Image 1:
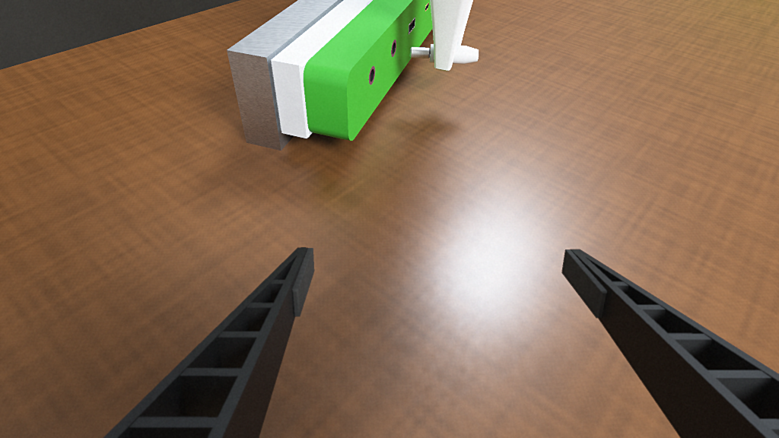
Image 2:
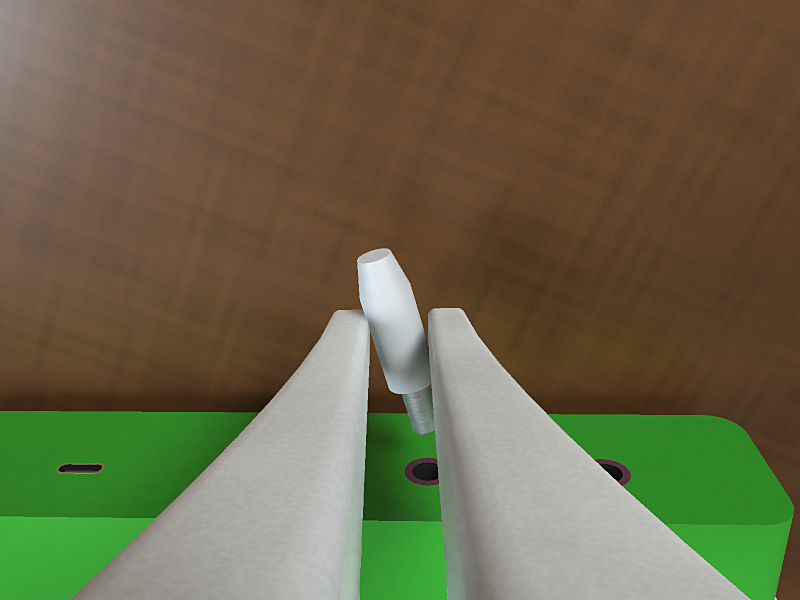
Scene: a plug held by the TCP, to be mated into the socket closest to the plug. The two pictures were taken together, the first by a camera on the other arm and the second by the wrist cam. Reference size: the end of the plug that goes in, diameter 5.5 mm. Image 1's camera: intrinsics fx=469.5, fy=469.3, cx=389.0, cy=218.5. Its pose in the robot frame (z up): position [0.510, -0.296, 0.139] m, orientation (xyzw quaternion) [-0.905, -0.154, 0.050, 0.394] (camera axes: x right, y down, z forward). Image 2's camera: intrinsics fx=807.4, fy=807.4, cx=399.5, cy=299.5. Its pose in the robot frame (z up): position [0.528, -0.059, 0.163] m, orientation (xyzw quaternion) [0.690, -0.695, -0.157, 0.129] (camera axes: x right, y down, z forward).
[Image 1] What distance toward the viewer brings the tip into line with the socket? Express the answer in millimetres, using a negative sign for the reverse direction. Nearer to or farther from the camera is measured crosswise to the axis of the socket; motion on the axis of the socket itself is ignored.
0.3
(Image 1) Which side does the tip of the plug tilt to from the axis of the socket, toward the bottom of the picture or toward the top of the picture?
down
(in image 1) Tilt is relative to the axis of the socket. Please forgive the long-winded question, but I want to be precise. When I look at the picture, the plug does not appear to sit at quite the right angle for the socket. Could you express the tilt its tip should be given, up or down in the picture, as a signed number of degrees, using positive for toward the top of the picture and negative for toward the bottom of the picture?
+6°
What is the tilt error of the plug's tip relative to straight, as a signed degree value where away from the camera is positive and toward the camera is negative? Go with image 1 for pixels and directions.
-13°
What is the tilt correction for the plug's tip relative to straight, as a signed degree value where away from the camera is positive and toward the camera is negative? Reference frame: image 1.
+13°
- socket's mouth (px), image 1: (393, 48)
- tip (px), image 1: (409, 52)
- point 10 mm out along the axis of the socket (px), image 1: (411, 51)
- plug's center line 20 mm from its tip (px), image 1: (447, 54)
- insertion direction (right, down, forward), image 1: [-0.95, -0.24, 0.21]
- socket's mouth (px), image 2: (428, 471)
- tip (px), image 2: (427, 429)
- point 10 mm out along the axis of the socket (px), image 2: (427, 427)
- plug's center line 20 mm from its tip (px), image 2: (399, 338)
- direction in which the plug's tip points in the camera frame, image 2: [0.27, 0.89, 0.38]
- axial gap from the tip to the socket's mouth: 9.2 mm
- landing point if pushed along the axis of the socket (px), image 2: (427, 469)
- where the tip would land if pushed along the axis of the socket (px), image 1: (393, 49)
